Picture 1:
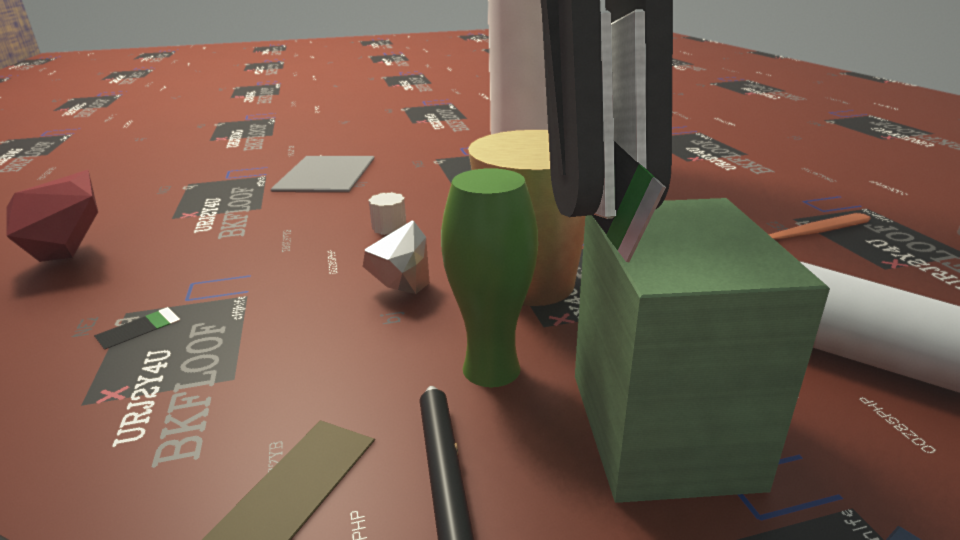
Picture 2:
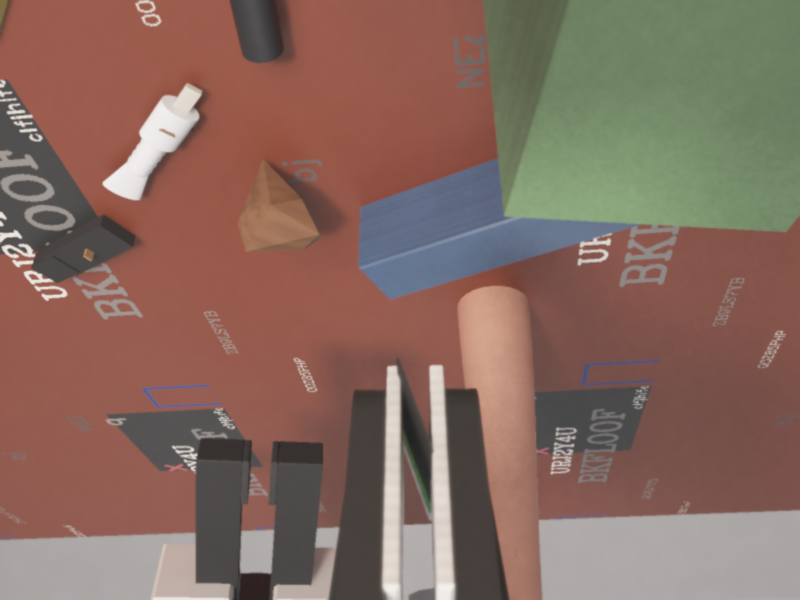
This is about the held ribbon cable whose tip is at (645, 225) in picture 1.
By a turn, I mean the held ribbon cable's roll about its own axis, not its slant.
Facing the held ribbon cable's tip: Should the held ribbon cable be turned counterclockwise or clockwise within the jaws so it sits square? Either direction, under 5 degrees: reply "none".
counterclockwise
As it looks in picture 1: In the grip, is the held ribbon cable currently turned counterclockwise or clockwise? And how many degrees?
18 degrees clockwise
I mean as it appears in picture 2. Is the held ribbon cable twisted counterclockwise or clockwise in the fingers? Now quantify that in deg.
18 degrees counterclockwise
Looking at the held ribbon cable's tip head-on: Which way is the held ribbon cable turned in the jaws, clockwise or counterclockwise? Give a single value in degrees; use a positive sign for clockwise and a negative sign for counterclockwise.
18
